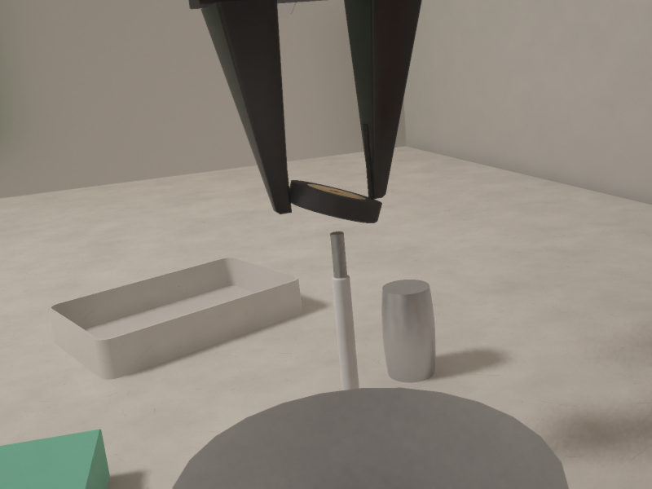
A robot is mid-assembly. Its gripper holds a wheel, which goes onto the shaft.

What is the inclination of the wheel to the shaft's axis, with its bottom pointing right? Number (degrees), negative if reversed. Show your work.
Bottom at (331,211)
10 mm back along its center line: (337,190)
If it were straight, that would be at (329,189)
The difference has a component of 7.1 px right
At about 2.18 px/mm, that's 7.1 / 2.18 = 3.3 mm
Its tail end leans asin(3.3 / 10) = 19° that way, so its bottom points left
Answer: -19
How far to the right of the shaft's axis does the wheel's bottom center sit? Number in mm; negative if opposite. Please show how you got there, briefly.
Bottom at (331,211), shaft at (336,233)
Gap along the axis ≈ 8.0 mm
Pushed straight on, it lands at (333,228)
Its miss has a component of 3.0 px left
Scale that way ≈ 2.19 px/mm
Offset = 3.0 / 2.19 = 1.4 mm
Answer: -1.4
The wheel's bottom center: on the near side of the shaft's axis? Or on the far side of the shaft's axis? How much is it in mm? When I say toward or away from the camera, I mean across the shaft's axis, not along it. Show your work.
Bottom at (331,211), shaft at (336,233)
Gap along the axis ≈ 8.0 mm
Pushed straight on, it lands at (333,228)
Its miss has a component of 5.3 px to the far side
Scale that way ≈ 0.51 px/mm
Offset = 5.3 / 0.51 = 10.4 mm
Answer: far side, 10.4 mm
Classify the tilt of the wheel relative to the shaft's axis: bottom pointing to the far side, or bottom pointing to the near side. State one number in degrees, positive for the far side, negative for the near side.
-5
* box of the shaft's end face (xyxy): [330, 231, 343, 234]
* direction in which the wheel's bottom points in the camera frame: [-0.24, 0.96, 0.15]
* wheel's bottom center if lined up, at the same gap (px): (335,215)
